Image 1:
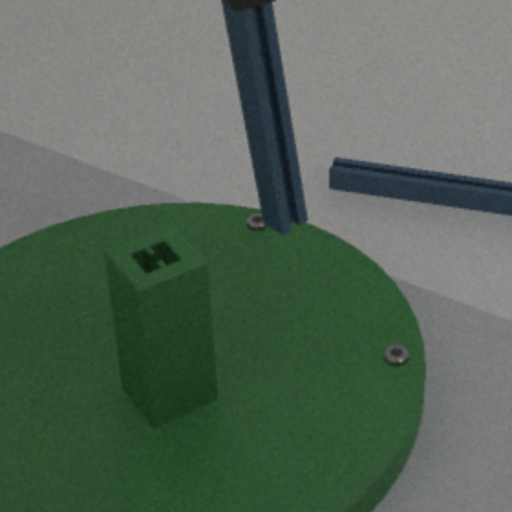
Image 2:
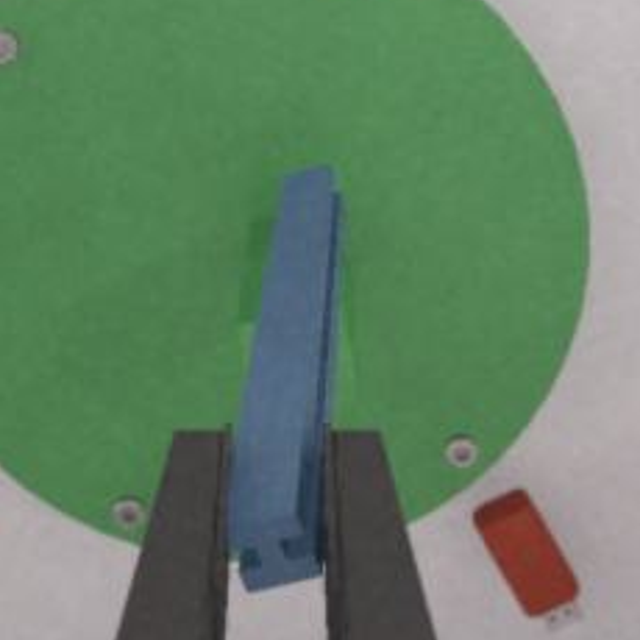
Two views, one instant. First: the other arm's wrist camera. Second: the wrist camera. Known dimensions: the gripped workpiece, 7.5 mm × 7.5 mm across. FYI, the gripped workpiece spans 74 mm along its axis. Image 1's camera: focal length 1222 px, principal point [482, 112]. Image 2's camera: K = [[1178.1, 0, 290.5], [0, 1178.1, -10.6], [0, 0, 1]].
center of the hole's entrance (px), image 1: [155, 256]
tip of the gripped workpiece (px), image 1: [285, 222]
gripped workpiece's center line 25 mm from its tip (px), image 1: [270, 132]
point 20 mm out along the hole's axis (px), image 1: [147, 184]
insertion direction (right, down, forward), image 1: [-0.06, 0.85, 0.53]
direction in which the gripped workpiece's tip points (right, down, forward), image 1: [0.06, 0.85, 0.53]
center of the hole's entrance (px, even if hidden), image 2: [299, 364]
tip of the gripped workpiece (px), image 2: [314, 190]
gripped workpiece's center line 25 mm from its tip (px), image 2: [304, 276]
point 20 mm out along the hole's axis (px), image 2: [298, 435]
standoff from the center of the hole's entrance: 2.4 mm
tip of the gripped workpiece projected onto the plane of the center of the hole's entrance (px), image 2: [314, 184]
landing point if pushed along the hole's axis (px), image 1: [286, 230]
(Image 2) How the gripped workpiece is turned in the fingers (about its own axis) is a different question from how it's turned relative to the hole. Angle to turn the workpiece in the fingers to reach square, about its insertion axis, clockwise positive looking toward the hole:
+20.4°
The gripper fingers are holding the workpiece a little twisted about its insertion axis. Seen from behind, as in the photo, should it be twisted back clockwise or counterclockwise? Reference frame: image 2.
Clockwise
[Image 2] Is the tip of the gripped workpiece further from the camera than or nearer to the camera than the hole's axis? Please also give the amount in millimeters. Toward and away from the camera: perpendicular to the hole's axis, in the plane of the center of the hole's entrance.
nearer, 30.4 mm
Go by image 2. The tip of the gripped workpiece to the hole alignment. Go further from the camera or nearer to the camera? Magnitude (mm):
further, 30.4 mm
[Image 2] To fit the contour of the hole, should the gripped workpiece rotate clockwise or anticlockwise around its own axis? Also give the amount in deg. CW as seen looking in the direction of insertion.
clockwise, 7.3°
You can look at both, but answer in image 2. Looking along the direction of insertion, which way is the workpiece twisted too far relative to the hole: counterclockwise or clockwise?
counterclockwise
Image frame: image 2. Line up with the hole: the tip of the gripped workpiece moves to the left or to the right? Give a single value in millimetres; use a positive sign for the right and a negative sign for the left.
-2.0
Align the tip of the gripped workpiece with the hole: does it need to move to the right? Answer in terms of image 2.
no
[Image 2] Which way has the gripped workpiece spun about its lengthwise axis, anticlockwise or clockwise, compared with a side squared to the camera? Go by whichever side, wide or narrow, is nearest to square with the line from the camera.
anticlockwise
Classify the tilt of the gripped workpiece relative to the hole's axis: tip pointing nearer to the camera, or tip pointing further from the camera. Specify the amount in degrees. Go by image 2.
nearer, 5.9°
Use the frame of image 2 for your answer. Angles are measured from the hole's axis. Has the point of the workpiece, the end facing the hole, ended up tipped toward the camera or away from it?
Toward the camera
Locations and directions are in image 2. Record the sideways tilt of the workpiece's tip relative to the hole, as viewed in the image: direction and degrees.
Right, 3.1°
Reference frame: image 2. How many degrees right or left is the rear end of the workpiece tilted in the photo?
3.1° left.
